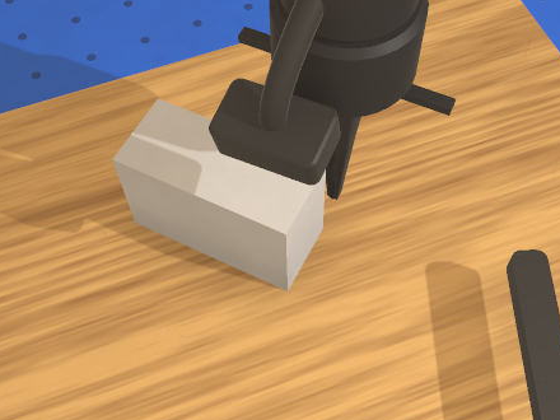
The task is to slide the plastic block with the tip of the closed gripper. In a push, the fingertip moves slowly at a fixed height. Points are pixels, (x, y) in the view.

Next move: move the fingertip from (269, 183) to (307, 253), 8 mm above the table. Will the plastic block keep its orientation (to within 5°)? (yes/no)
no

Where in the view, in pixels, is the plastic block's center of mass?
(223, 196)

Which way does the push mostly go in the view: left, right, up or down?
down
